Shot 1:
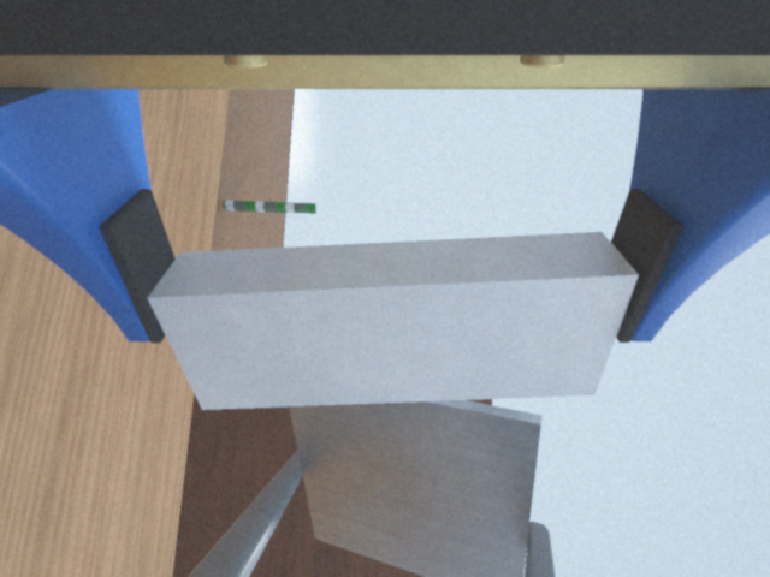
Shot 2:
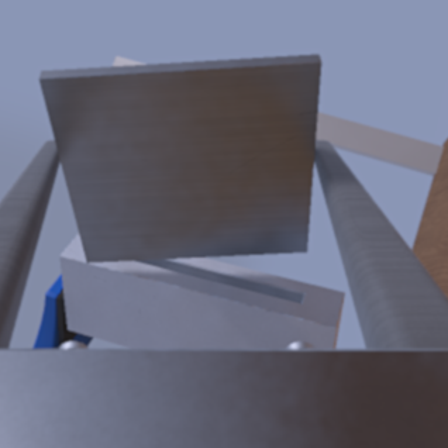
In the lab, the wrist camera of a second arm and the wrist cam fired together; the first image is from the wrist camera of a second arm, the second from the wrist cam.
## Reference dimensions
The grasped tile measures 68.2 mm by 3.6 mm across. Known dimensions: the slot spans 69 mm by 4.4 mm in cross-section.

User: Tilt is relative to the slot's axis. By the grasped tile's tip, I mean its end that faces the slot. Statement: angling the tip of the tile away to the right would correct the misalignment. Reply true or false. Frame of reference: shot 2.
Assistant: false

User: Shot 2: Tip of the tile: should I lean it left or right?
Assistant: Left.

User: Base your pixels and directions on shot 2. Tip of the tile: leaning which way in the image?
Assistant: Right

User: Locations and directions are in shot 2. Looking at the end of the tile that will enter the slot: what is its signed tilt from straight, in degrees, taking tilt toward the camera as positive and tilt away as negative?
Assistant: -11°

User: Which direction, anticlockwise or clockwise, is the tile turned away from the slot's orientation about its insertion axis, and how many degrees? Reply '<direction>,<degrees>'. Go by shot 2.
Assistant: anticlockwise,20
